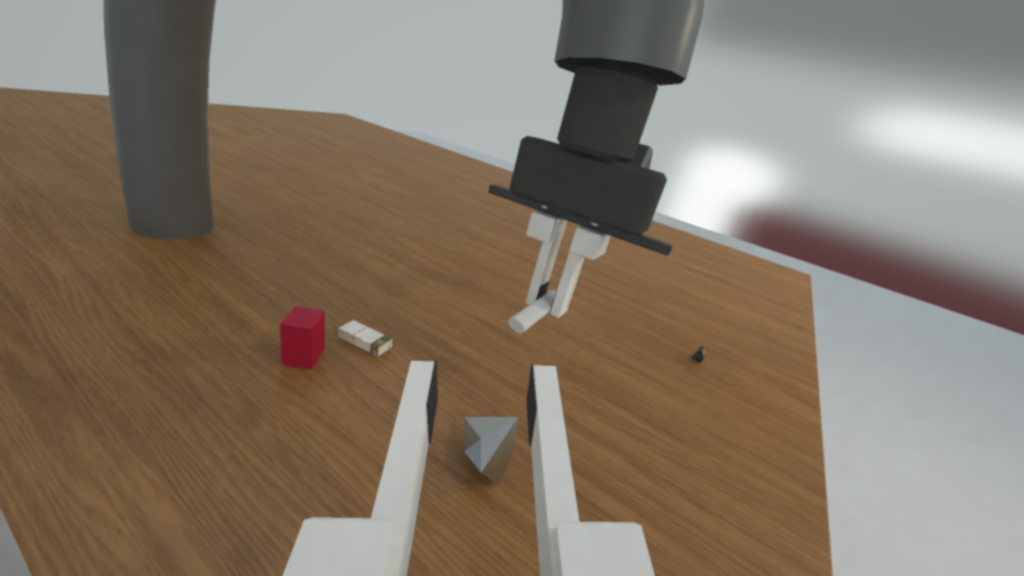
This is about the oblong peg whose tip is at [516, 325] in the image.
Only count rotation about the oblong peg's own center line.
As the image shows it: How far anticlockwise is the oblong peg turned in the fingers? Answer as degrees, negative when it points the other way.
-17.8

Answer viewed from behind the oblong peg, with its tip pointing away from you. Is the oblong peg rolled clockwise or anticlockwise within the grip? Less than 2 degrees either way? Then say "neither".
anticlockwise
